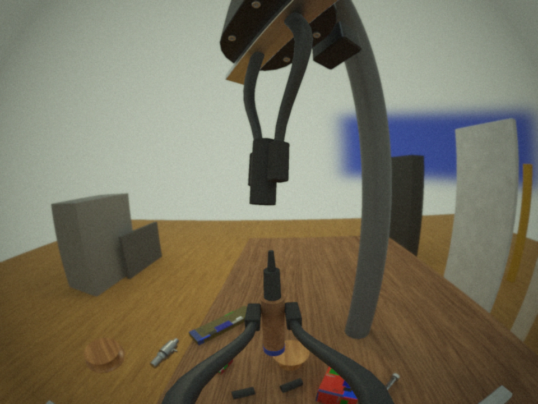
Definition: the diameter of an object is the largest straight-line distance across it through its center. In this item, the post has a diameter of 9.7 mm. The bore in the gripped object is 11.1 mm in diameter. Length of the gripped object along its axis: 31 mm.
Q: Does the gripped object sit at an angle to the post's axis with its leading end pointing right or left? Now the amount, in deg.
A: left, 4 degrees
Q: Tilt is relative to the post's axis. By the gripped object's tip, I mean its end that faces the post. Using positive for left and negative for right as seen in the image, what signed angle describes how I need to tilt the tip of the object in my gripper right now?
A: -4°
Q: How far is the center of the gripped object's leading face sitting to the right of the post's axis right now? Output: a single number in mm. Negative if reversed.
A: -3.3
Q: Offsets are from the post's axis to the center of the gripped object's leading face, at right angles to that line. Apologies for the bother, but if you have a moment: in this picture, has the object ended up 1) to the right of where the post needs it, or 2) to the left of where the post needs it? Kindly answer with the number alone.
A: 2
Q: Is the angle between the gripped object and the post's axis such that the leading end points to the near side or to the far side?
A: near side
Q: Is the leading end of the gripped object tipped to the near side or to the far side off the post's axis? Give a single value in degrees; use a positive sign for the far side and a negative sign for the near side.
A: -10
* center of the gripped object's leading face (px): [262, 204]
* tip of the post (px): [270, 250]
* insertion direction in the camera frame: [0.03, 0.99, 0.11]
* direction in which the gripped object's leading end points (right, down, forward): [-0.04, 1.00, -0.07]
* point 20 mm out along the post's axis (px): [269, 212]
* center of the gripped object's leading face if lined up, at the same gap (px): [269, 204]
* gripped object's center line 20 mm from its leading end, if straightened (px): [261, 162]
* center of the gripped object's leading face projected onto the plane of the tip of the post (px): [264, 252]
